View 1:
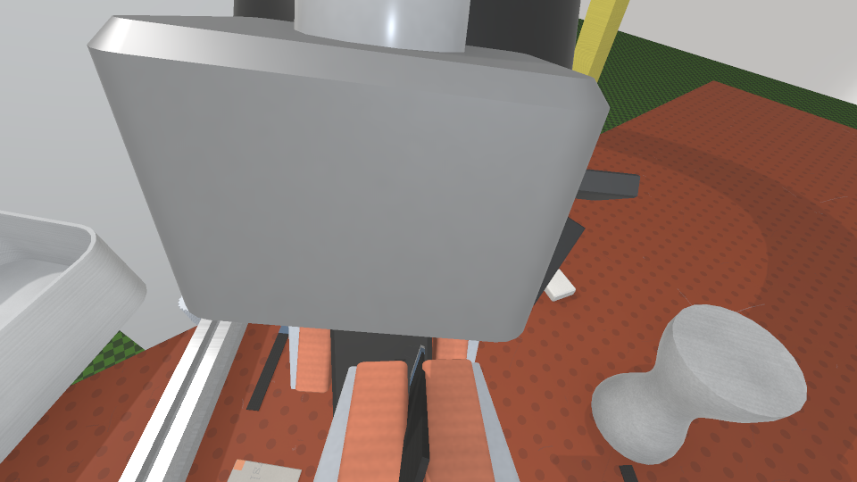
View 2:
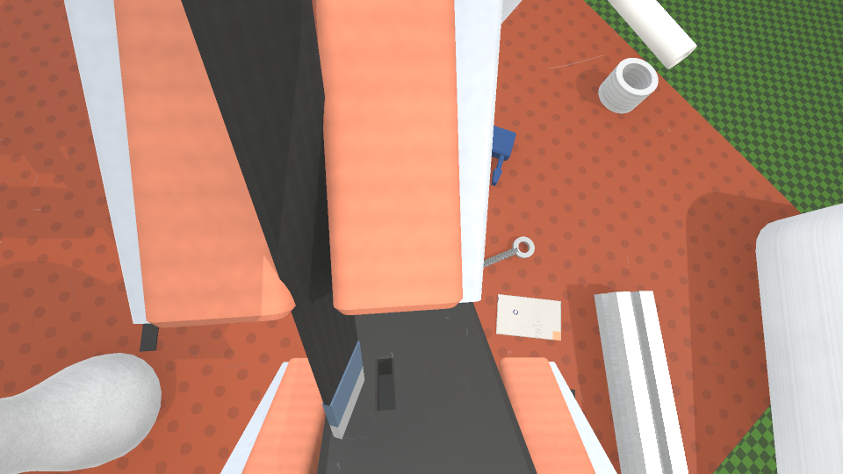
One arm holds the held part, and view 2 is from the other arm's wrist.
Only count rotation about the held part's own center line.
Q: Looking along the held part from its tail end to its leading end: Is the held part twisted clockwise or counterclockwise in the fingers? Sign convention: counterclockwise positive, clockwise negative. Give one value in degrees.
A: -20
